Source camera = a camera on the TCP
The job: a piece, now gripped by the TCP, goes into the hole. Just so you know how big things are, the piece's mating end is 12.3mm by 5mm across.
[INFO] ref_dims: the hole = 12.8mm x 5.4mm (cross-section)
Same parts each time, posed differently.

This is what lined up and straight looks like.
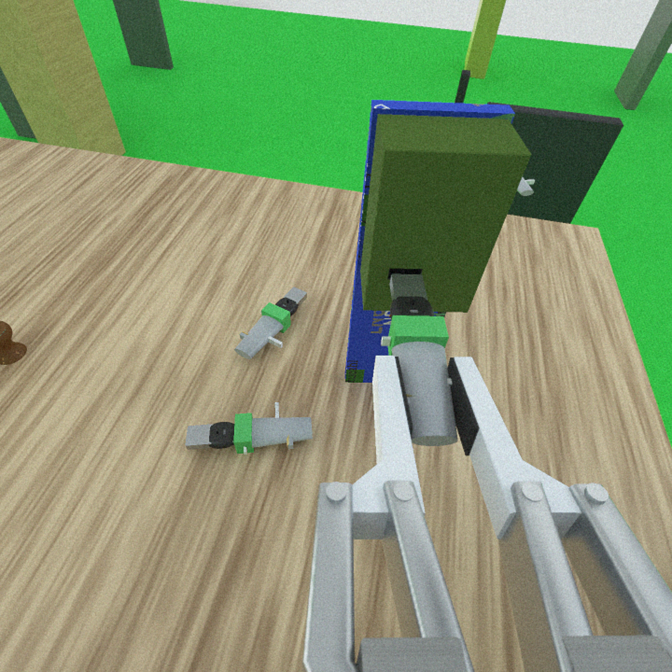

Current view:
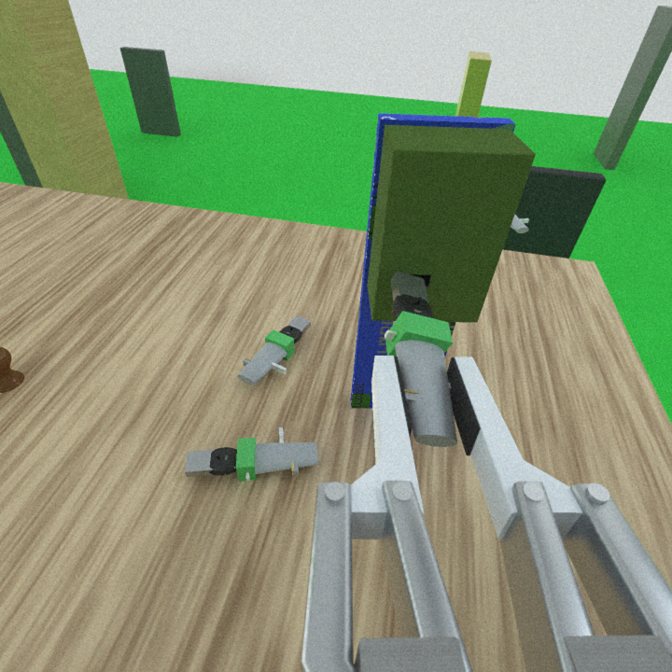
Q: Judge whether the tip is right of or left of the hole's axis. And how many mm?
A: 2 mm left

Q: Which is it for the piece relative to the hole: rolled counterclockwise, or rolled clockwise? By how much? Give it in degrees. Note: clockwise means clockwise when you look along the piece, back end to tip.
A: 17° clockwise

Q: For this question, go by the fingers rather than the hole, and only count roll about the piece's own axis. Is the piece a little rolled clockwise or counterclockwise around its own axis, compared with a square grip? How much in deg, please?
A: 17° clockwise

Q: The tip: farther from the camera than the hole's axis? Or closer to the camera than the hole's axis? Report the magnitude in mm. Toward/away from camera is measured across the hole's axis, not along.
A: 2 mm closer

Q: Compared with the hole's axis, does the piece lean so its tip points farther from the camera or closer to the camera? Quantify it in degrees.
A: 7° closer
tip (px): [406, 278]
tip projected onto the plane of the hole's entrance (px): [406, 277]
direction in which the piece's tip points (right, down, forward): [-0.01, -0.76, 0.65]

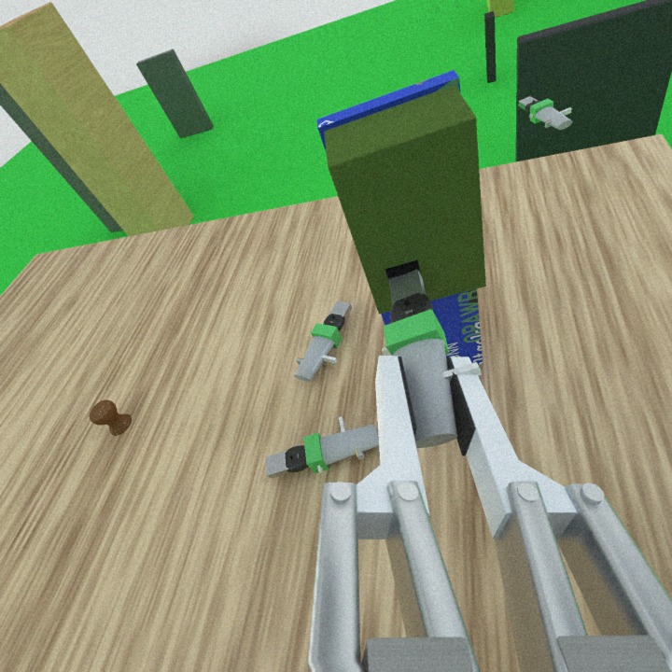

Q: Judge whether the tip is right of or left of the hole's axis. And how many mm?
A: 0 mm

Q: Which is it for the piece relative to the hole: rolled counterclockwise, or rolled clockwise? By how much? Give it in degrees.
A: 11° counterclockwise

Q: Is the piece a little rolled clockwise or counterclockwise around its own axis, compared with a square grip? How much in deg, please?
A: 31° counterclockwise

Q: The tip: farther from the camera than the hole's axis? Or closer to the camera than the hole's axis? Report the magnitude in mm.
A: 2 mm farther
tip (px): [405, 278]
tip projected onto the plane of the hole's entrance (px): [404, 274]
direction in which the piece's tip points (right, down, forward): [-0.01, -0.76, 0.65]

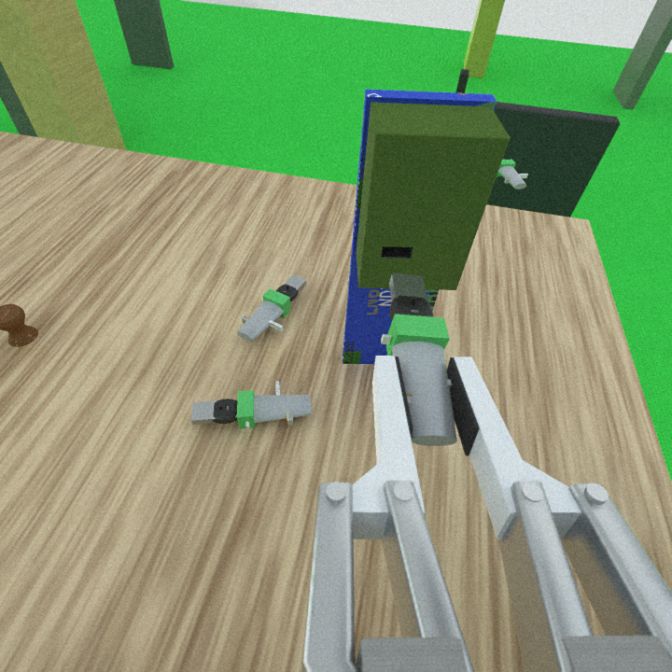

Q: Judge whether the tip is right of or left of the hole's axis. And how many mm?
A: 2 mm right

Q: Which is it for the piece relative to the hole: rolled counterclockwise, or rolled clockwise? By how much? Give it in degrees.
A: 5° clockwise

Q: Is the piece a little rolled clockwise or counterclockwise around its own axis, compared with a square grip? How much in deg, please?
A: 5° clockwise

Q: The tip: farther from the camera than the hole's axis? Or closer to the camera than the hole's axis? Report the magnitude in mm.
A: 2 mm closer

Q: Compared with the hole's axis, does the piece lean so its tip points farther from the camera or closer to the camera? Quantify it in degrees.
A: 0°
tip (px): [405, 278]
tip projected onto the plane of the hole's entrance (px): [400, 248]
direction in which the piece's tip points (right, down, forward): [-0.01, -0.76, 0.65]

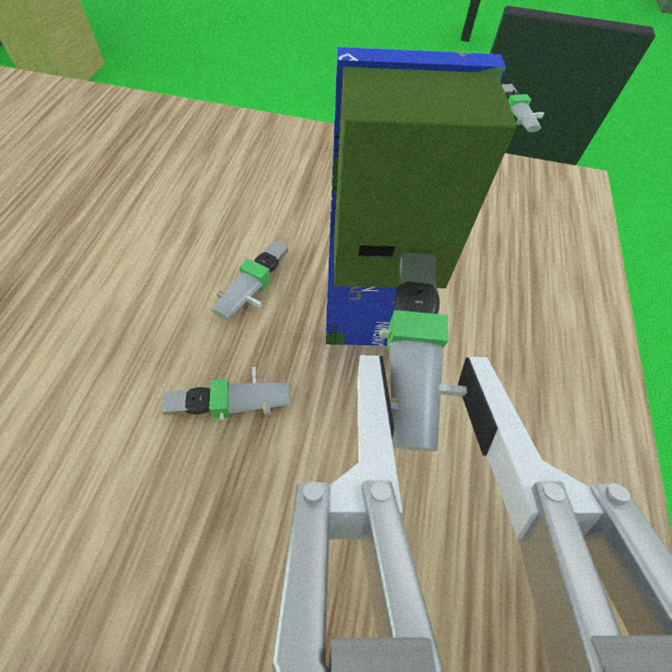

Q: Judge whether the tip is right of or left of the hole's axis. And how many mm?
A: 15 mm right

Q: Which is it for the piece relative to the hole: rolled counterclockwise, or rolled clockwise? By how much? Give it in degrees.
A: 0°

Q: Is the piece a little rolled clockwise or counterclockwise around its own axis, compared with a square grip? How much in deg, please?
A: 0°

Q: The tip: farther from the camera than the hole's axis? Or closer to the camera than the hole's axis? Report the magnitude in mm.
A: 5 mm farther

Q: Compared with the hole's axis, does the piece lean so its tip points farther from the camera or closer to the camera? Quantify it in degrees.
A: 6° closer
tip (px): [417, 256]
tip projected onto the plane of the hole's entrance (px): [417, 255]
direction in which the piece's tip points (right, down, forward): [0.09, -0.91, 0.41]

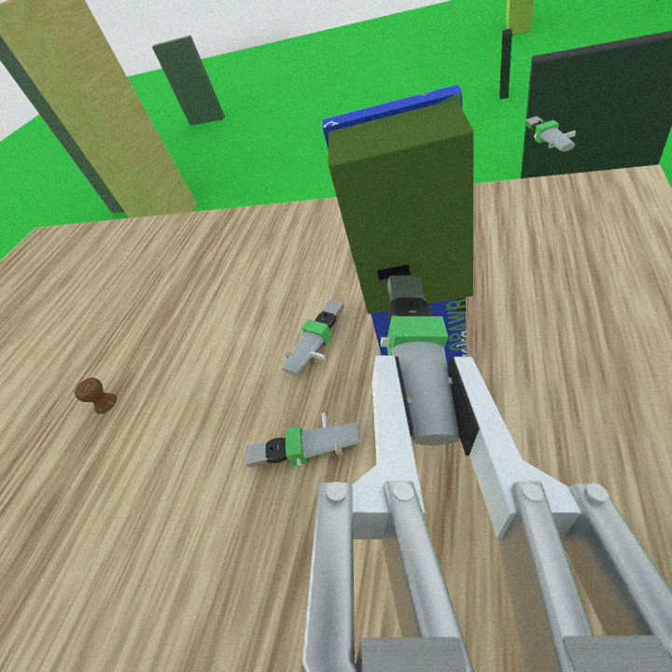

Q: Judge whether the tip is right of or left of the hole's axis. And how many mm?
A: 3 mm right

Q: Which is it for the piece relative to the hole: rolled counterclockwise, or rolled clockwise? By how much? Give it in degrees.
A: 16° clockwise

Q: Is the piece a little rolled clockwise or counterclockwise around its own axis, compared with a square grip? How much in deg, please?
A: 0°

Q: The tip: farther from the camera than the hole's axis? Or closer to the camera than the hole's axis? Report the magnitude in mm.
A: 0 mm

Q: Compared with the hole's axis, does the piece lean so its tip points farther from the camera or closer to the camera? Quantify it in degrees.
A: 0°
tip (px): [403, 280]
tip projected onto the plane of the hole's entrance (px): [401, 271]
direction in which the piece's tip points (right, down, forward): [-0.03, -0.75, 0.66]

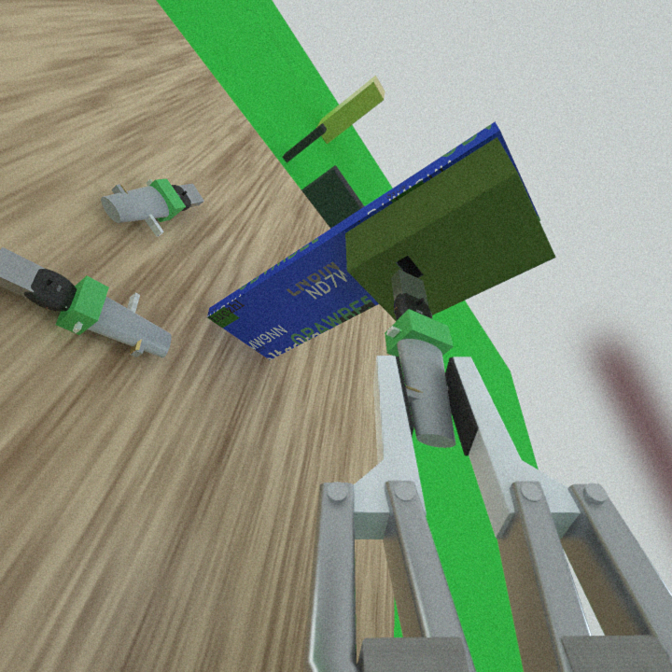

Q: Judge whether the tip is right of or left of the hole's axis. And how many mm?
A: 2 mm left

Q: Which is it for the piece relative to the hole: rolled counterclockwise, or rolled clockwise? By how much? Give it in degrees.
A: 23° counterclockwise

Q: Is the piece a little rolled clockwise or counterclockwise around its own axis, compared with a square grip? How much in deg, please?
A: 28° clockwise

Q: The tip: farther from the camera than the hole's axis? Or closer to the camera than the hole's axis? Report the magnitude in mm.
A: 3 mm closer

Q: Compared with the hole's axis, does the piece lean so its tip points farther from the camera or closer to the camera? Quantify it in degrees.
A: 0°
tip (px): [407, 278]
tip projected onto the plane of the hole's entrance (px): [404, 264]
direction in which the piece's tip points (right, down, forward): [-0.01, -0.76, 0.65]

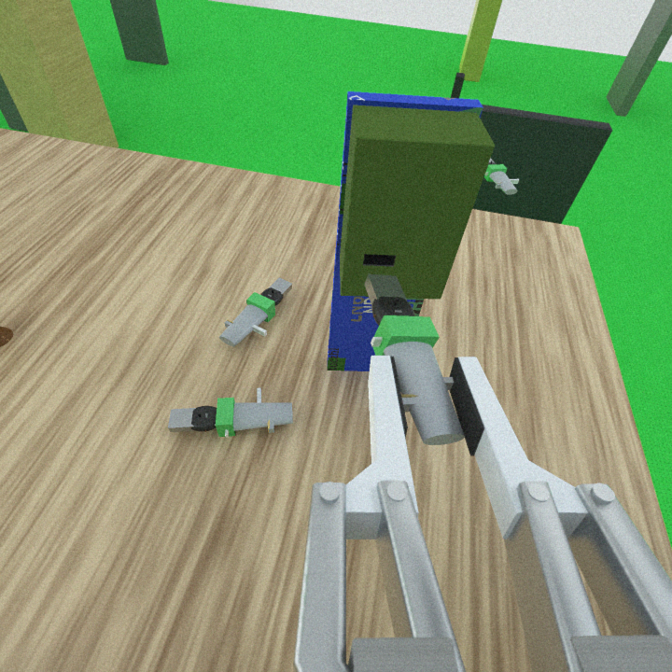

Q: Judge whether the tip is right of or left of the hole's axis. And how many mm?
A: 1 mm left

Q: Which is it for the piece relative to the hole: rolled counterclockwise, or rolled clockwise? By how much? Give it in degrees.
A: 11° clockwise

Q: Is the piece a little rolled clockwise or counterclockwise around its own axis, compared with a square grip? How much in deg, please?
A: 12° clockwise

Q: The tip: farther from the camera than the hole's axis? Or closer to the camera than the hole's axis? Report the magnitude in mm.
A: 2 mm closer

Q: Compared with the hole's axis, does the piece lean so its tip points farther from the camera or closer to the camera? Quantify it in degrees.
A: 2° closer
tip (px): [380, 279]
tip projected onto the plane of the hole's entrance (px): [377, 257]
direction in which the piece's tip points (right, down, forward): [-0.20, -0.75, 0.63]
